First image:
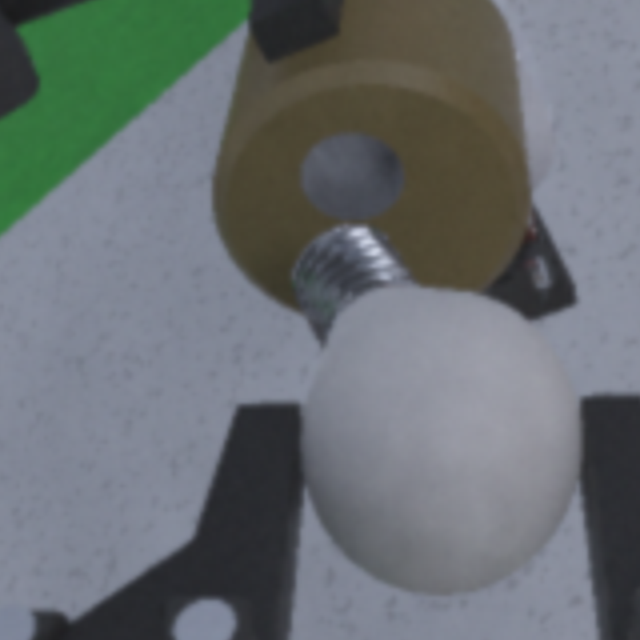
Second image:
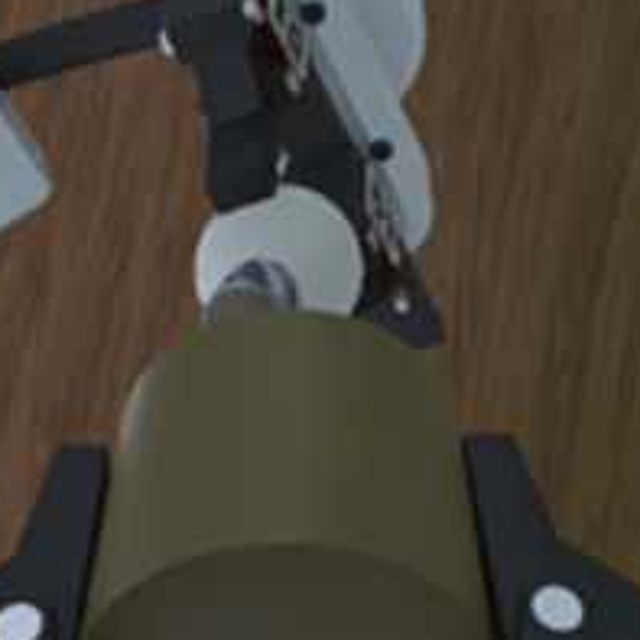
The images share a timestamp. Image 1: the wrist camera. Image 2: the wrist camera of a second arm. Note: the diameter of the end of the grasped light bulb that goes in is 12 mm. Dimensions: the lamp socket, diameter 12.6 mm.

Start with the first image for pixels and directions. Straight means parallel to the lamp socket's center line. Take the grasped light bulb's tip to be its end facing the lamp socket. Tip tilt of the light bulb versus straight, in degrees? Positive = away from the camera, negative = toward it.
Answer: +3°
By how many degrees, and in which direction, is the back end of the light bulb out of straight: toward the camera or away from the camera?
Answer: 3°, toward the camera
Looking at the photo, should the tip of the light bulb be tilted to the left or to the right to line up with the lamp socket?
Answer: To the right.
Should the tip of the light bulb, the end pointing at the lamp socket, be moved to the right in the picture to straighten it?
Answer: Yes
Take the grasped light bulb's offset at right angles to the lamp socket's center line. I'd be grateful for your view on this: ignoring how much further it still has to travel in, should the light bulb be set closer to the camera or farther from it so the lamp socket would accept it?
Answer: farther
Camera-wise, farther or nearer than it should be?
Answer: Nearer
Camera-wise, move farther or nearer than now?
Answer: Farther
